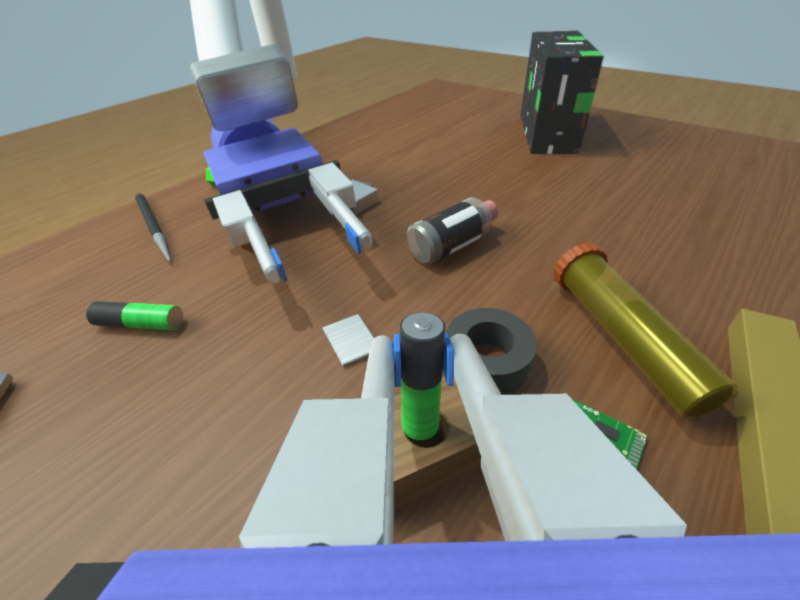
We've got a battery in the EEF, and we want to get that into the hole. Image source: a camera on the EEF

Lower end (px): (420, 424)
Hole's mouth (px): (426, 426)
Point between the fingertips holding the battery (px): (420, 350)
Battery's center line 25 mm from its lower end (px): (421, 380)
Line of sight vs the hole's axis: 30.5°
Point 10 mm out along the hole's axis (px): (426, 412)
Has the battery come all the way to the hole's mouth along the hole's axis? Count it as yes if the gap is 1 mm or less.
Yes
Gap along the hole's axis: 0.8 mm
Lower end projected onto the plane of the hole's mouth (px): (420, 425)
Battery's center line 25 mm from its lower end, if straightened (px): (419, 385)
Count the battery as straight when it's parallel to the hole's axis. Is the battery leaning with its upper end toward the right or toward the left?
Its upper end is leaning toward the right.
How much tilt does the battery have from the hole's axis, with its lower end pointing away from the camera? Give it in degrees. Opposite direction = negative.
-5.9
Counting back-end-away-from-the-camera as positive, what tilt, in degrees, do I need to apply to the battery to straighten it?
-5.9 degrees
